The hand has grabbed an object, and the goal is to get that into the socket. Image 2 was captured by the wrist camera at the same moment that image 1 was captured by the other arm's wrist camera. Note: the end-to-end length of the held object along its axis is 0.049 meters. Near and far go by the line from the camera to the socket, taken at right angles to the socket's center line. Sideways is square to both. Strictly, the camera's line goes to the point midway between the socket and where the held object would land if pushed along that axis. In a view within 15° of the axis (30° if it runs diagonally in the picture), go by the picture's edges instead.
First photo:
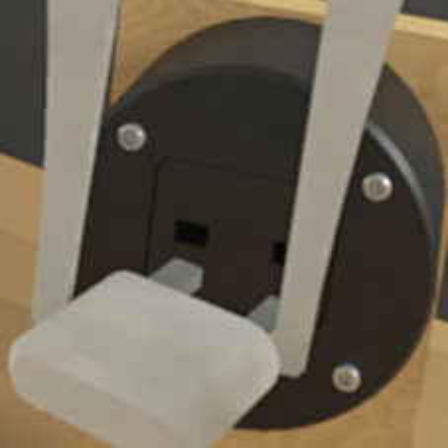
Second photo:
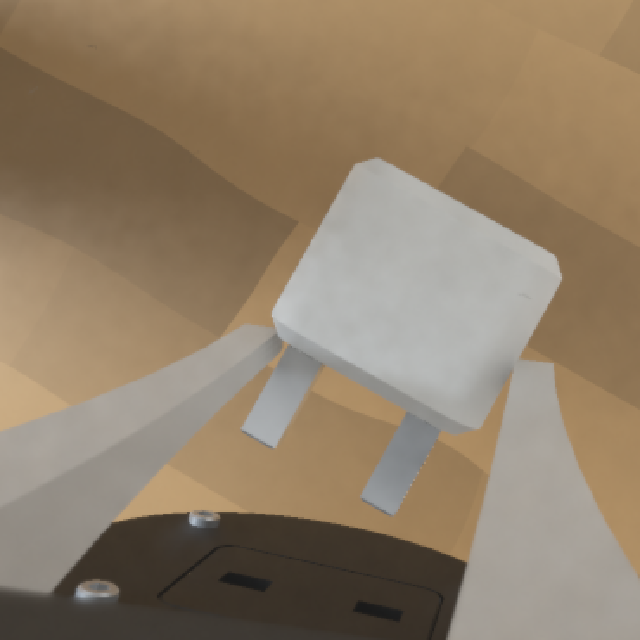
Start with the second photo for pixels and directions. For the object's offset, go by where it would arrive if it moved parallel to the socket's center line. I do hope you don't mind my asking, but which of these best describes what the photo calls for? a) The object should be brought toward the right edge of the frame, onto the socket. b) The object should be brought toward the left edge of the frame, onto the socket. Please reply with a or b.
a
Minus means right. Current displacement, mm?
3.2 mm
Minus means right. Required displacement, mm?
-3.2 mm
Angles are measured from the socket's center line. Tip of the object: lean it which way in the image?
Right
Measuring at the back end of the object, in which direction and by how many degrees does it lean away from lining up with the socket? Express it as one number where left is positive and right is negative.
-16.8°
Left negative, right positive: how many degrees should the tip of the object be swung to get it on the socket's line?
16.8°
